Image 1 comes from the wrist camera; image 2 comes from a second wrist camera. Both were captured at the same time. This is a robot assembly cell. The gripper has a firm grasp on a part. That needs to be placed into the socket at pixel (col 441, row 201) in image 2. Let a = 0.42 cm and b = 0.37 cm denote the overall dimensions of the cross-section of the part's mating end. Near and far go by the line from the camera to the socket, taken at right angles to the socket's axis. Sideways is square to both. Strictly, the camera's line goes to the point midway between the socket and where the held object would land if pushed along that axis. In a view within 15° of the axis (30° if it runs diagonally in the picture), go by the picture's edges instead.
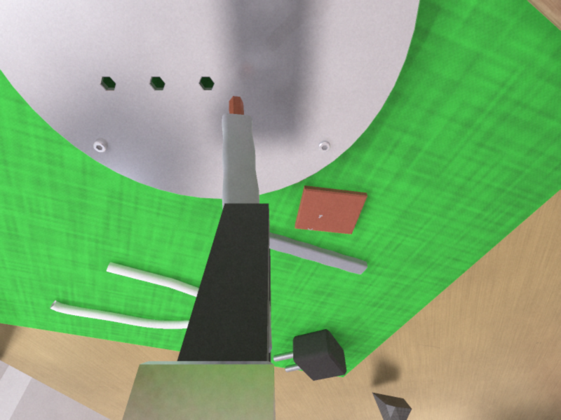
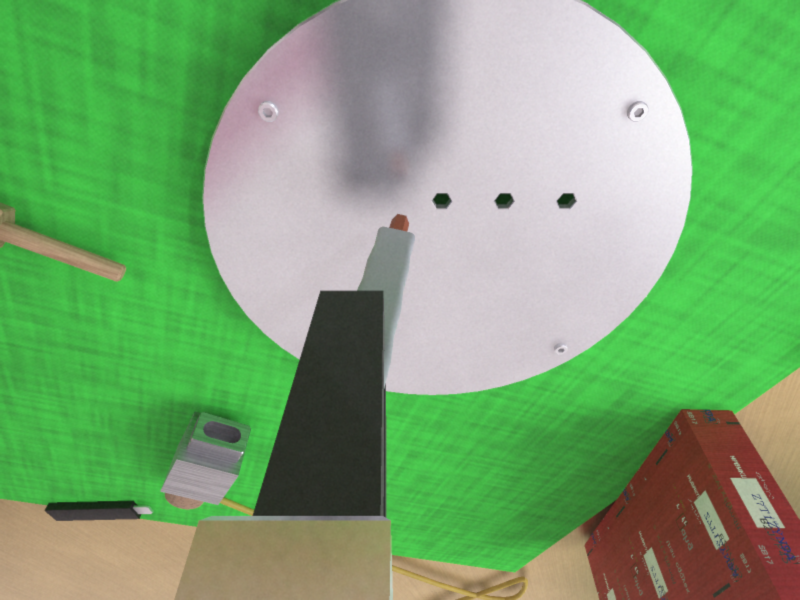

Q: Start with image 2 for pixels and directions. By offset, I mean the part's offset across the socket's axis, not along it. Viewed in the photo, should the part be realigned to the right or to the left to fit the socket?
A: Right
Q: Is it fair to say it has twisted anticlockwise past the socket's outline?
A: No
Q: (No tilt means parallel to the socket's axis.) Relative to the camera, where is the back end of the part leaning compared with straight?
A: Toward the camera
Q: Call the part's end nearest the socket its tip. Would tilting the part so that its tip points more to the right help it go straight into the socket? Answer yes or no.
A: no
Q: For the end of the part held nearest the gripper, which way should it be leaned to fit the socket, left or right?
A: right
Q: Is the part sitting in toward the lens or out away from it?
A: in
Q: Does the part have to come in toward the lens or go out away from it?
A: out
